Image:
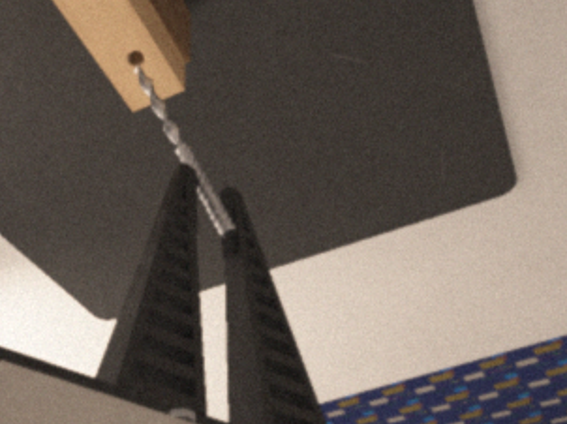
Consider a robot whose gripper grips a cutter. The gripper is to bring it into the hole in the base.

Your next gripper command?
Tilt the cutter's back end 24 degrees left and 6 degrees toward the camera, pivoting on its leading end. Shift the cutter 0.9 mm left and 1.5 mm away from the camera. Then guide it straight in.
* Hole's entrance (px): [136, 58]
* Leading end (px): [138, 67]
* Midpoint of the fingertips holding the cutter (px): [207, 181]
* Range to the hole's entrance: 20.0 cm
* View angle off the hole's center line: 32 degrees
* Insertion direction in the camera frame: [0.01, -0.65, 0.76]
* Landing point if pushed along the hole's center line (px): [139, 55]
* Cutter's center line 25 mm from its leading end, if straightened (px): [132, 112]
